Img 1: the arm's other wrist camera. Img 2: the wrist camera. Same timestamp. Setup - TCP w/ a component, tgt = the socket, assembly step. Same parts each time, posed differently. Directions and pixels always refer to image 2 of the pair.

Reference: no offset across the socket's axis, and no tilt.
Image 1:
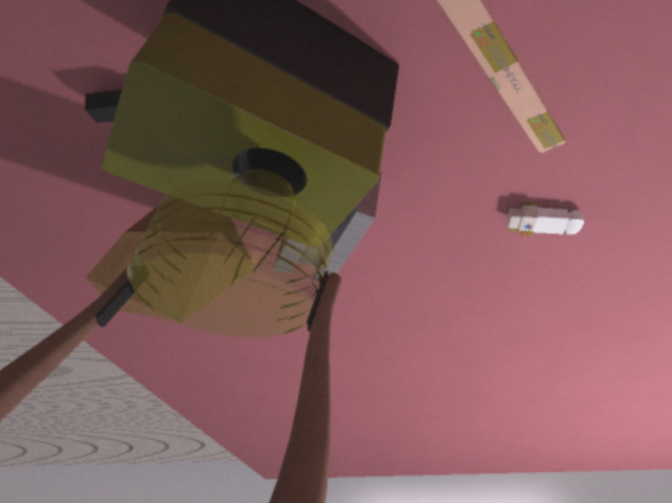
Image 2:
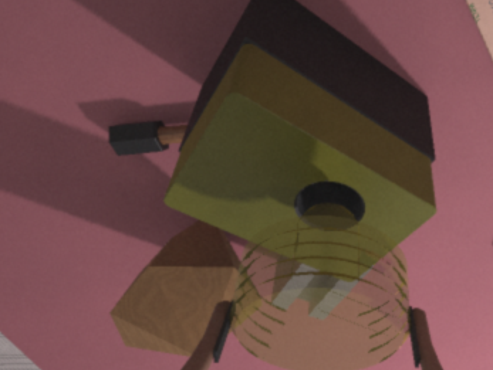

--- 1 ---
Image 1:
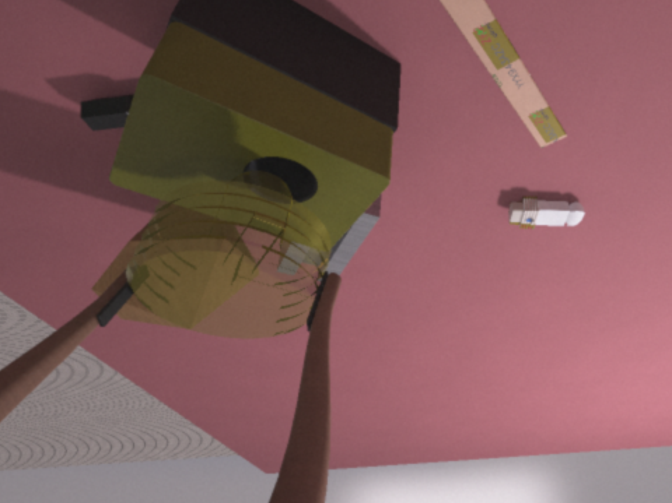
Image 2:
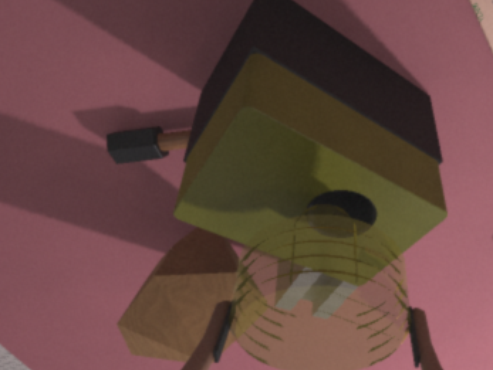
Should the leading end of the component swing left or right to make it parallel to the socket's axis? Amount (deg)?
1° left
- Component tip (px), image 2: (325, 222)
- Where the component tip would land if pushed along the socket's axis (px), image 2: (325, 214)
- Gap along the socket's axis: 3.8 mm

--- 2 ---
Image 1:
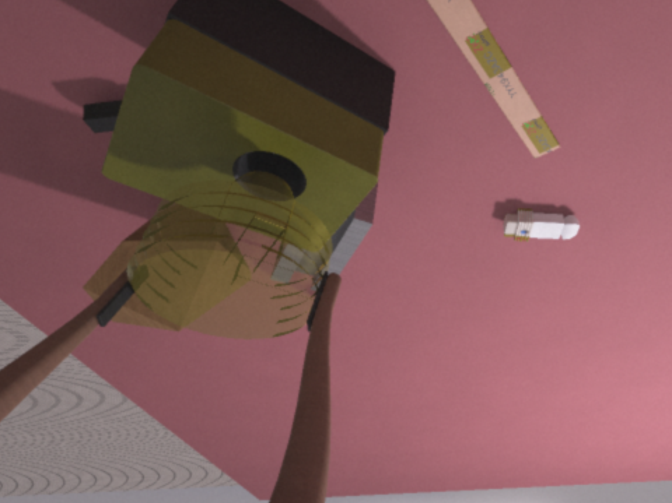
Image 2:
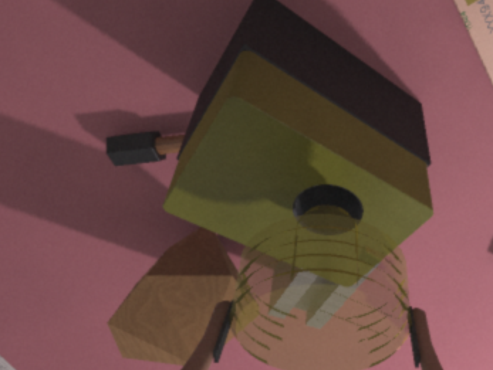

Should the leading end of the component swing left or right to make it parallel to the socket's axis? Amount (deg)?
0°
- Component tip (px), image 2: (327, 223)
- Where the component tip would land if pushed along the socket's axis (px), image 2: (328, 209)
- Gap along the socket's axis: 7.5 mm

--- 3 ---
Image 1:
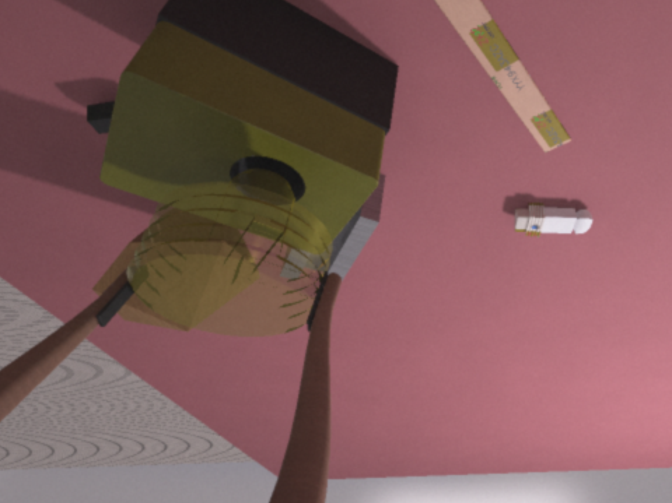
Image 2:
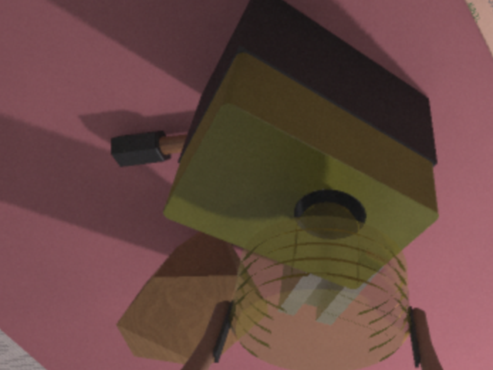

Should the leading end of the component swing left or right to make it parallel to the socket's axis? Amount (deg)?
0°
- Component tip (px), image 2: (328, 219)
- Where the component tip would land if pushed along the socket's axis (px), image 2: (328, 214)
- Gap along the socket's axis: 2.6 mm

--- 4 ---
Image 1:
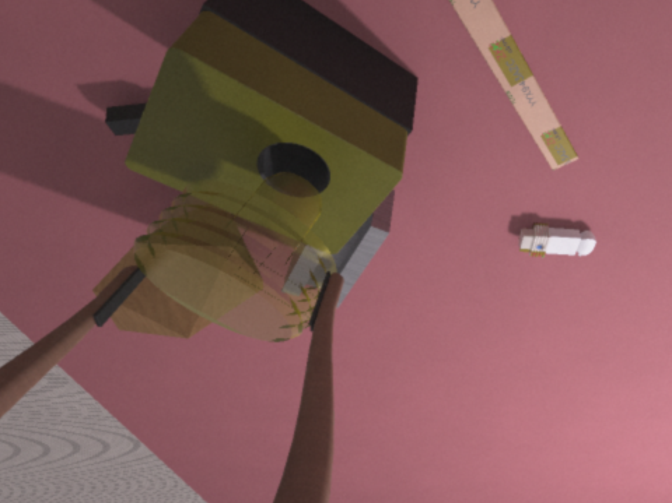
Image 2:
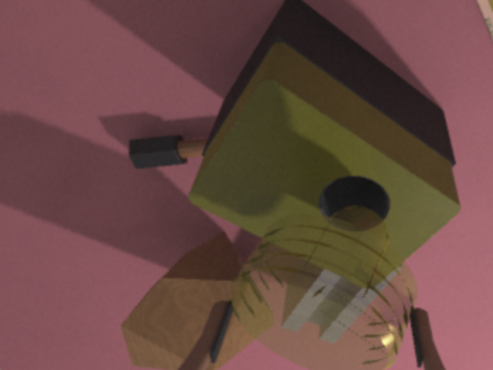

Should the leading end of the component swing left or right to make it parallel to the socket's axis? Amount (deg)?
20° left
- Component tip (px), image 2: (363, 224)
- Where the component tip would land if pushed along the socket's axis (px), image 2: (363, 208)
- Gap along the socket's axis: 9.4 mm
